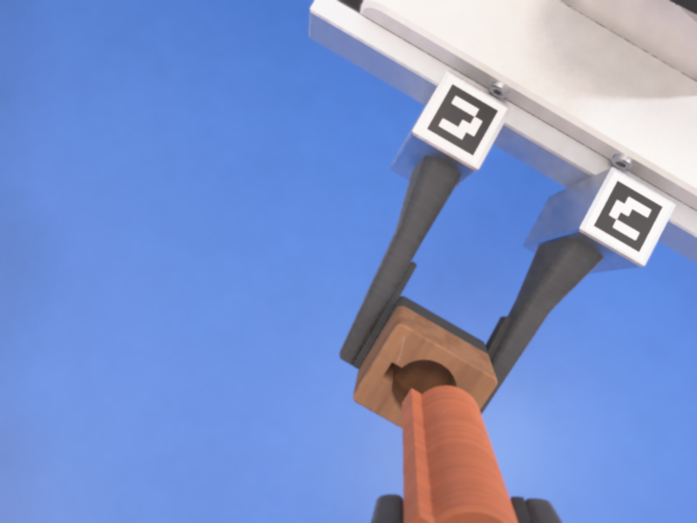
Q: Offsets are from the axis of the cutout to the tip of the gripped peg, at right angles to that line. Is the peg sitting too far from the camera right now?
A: Yes
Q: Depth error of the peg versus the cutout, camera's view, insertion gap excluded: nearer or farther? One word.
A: farther
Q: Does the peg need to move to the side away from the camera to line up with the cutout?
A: No
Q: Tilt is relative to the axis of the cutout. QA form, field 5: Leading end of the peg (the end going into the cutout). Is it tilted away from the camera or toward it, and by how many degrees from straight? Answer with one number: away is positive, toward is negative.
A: 4.2°
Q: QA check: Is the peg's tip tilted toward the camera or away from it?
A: The tip is tilted 4.2° away from the camera.
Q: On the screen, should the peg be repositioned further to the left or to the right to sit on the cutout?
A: It should be repositioned further to the left.
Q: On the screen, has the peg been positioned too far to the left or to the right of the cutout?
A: It has been positioned too far to the right.
